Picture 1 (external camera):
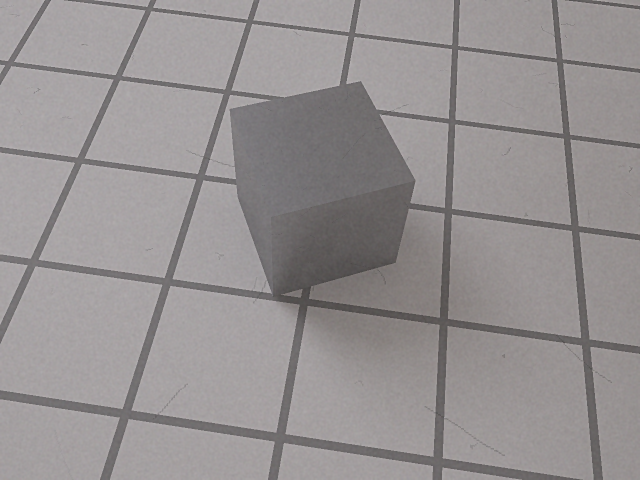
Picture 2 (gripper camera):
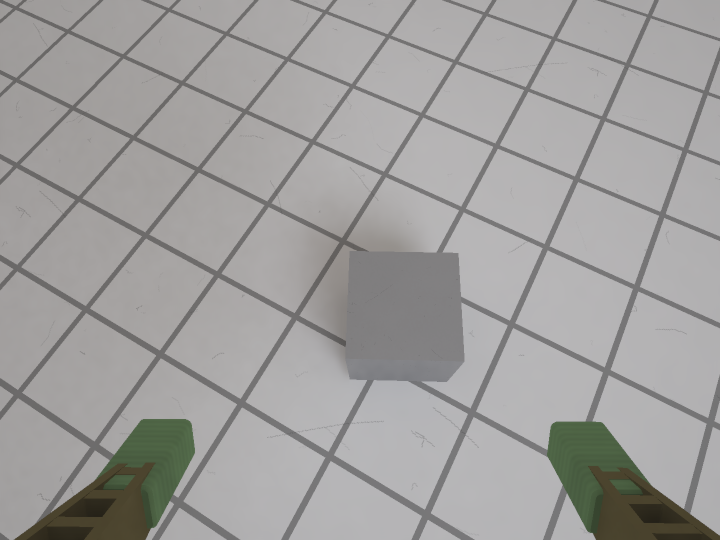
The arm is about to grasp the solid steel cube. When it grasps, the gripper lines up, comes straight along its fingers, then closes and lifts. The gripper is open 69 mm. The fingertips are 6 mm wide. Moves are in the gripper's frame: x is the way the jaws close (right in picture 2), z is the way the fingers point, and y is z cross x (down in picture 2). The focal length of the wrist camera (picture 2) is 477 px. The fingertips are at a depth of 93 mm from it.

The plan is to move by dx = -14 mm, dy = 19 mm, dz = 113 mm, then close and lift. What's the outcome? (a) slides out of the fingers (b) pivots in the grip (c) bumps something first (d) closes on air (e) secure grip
c

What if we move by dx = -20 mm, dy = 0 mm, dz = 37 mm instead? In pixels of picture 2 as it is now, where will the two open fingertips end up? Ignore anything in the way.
(170, 350) and (425, 351)

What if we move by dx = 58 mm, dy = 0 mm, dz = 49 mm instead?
(448, 331) and (687, 332)

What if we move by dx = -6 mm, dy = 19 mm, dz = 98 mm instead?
(270, 322) and (440, 323)

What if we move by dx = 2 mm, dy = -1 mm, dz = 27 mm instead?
(240, 367) and (518, 368)

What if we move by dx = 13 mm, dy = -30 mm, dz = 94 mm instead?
(311, 205) and (500, 205)

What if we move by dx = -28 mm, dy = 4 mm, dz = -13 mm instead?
(10, 500) and (408, 504)
